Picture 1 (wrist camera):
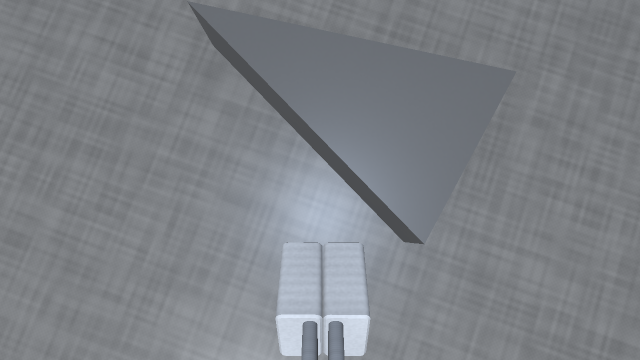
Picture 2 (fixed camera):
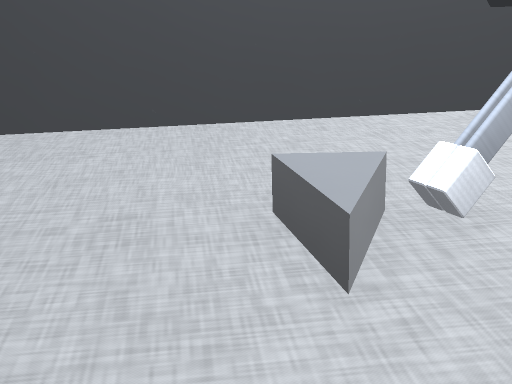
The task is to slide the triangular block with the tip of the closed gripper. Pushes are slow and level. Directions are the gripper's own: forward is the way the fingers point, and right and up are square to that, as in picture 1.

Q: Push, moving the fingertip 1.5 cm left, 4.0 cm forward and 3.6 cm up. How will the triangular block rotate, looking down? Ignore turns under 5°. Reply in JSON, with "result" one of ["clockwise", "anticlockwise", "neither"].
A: {"result": "clockwise"}
